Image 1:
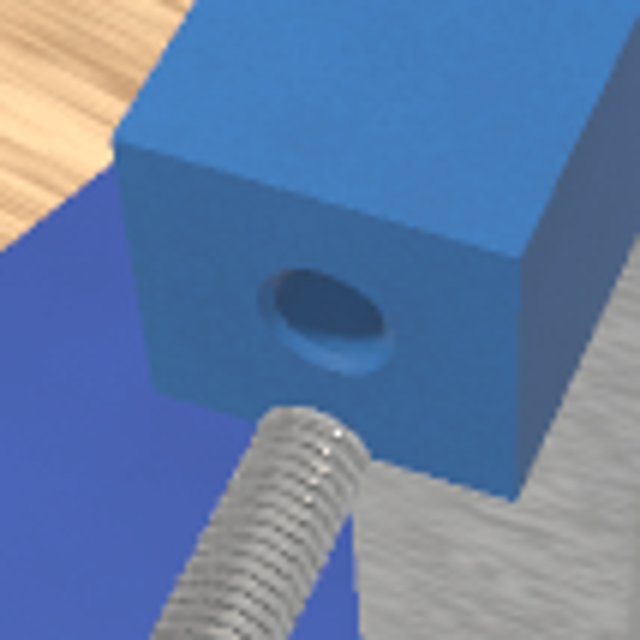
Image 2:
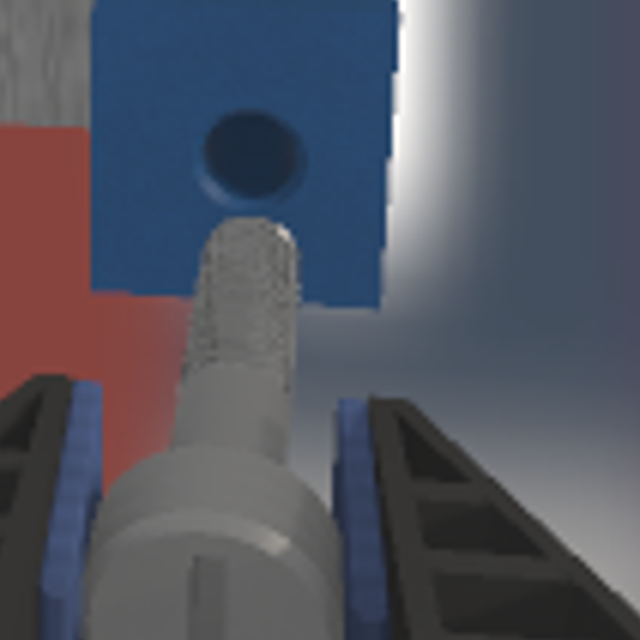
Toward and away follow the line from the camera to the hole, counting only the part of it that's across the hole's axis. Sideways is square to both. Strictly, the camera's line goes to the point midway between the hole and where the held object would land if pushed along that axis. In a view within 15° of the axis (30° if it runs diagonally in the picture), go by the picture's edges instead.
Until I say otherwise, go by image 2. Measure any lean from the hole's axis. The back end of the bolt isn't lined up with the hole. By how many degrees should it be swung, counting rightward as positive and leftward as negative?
+3°
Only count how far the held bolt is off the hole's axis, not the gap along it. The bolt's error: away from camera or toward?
Away from the camera.
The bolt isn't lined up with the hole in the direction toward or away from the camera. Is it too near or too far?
Too far
